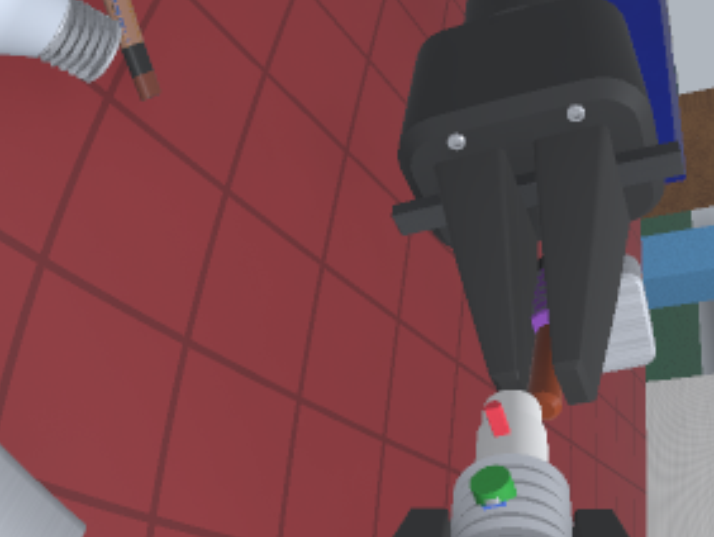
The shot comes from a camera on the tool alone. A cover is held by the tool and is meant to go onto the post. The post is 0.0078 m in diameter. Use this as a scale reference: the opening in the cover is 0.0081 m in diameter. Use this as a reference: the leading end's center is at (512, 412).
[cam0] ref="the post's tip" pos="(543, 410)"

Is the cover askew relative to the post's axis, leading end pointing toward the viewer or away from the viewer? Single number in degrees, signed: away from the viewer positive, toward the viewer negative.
1

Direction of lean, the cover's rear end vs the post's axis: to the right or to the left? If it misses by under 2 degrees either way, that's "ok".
Right

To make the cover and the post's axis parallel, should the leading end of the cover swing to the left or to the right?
Right

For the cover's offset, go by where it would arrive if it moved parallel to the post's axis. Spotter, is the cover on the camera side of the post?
No

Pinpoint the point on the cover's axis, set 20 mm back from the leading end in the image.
(511, 473)

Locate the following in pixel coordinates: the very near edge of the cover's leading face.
(515, 388)

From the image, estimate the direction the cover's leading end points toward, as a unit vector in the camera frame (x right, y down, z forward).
[-0.02, -0.44, 0.90]

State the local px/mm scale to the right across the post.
4.6

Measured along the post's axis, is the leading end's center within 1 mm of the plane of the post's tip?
Yes

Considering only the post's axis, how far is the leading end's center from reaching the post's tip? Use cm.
0.07 cm

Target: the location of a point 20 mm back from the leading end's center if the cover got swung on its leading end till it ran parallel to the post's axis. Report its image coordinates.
(502, 473)

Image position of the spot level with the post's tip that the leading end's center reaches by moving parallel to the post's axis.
(512, 410)
